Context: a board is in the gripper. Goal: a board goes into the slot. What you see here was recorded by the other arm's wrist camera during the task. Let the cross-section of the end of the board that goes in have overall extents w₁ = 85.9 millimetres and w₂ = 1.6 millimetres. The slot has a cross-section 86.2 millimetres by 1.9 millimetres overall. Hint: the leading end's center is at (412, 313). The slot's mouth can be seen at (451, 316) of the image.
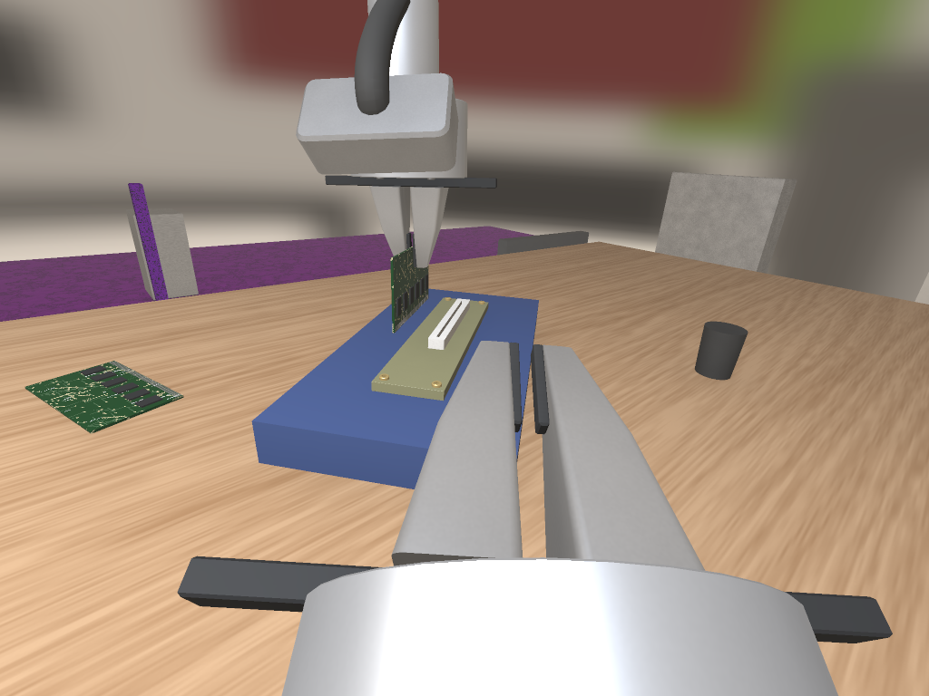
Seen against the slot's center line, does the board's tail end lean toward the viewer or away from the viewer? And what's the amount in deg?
away, 1°
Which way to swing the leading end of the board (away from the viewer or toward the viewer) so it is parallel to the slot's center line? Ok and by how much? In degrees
away, 1°
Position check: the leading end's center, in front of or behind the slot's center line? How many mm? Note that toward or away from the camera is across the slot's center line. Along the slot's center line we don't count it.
Can't tell exactly from this view: probably between 8.0 mm in front and 2.0 mm behind. A closer look or another angle would help.
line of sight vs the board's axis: 72°
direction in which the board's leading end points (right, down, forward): [-0.04, 0.92, 0.38]
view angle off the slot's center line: 71°
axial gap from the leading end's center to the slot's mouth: 2.5 mm
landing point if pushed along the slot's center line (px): (412, 317)
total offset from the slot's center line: 29.4 mm
